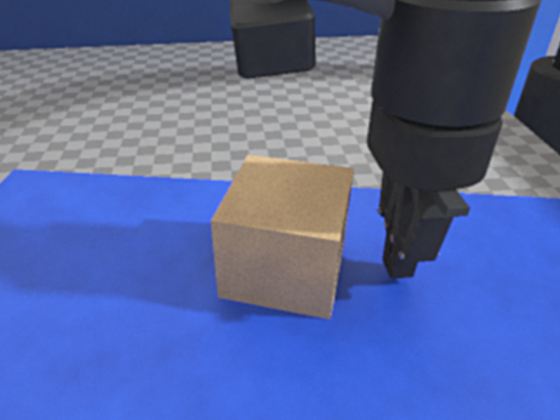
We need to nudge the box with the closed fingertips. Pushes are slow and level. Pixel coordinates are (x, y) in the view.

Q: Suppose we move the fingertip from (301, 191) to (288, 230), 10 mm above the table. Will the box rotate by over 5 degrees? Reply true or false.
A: false
